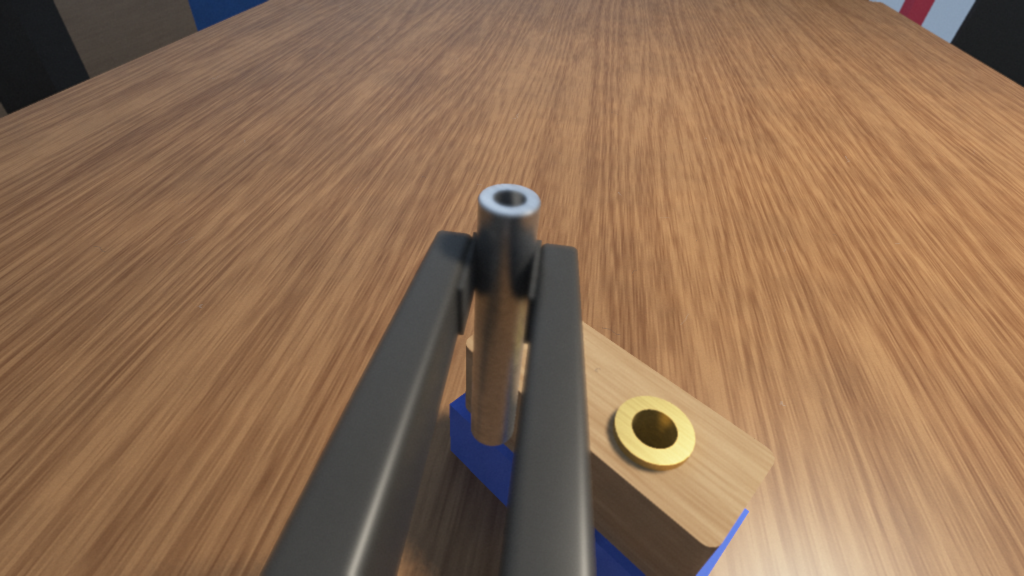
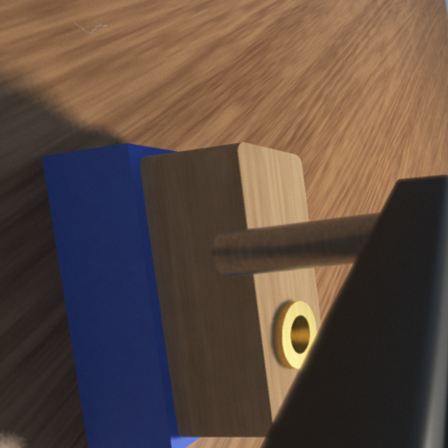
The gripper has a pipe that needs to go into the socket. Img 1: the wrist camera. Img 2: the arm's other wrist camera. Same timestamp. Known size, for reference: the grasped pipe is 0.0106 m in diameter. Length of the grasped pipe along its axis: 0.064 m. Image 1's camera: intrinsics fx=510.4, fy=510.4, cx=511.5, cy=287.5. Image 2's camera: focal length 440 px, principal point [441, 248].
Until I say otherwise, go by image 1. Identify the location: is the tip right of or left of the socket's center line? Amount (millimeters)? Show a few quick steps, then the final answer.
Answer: Tip at [492, 427], socket at [654, 428]
Gap along the axis ≈ 2.0 mm
Pushed straight in, it lands at [491, 431]
Its miss has a component of 156.9 px left
Scale that way ≈ 4.03 px/mm
Offset = 156.9 / 4.03 = 38.9 mm
Answer: Left, 38.9 mm

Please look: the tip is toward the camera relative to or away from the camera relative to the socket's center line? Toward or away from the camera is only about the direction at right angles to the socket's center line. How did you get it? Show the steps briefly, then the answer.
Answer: Image 1: tip at [492, 427], socket at [654, 428]
Image 2: tip at [227, 254], socket at [300, 334]
Let g be the gap along the axis, d the offset away from image 1's camera, and s the offset to the right in image 1
s ≈ -38.9 mm
In image 1 it looks -17.4 mm out along the axis: 0.61 g + 0.77 d + 0.18 s = -17.4
In image 2 it looks -16.4 mm out along the axis: 0.87 g + 0.37 d + 0.32 s = -16.4
Solving: g = 1.8 mm, d = -14.9 mm
Answer: Toward

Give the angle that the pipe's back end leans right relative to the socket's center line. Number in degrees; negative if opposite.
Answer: 0

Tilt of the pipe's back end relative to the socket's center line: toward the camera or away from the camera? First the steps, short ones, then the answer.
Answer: If it were straight, the pipe would be seen about 33° from end-on
It's seen about 35° from end-on
Its back end leans 35 - 33 = 2° away from the camera, so its tip points toward the camera
Answer: Away
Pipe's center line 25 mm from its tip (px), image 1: [497, 357]
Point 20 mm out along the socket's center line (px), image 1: [676, 379]
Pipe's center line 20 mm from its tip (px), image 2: [307, 245]
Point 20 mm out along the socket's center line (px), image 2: [361, 331]
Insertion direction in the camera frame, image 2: [-0.98, 0.08, 0.19]
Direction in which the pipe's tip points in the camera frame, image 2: [-0.98, 0.11, 0.17]
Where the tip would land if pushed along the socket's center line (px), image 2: [219, 255]

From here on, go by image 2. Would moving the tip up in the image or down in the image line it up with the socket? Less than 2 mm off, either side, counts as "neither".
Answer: Down

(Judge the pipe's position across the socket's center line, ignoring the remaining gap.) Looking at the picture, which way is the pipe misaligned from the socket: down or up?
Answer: Up
